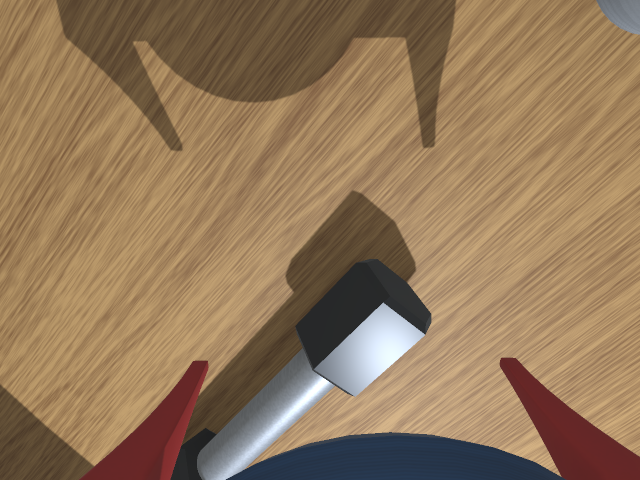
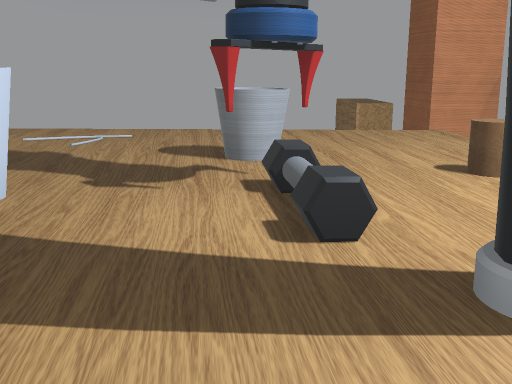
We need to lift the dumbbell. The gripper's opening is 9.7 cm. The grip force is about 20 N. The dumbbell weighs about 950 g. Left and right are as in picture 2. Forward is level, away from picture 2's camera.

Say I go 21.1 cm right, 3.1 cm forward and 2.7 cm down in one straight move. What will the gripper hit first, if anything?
The cylinder
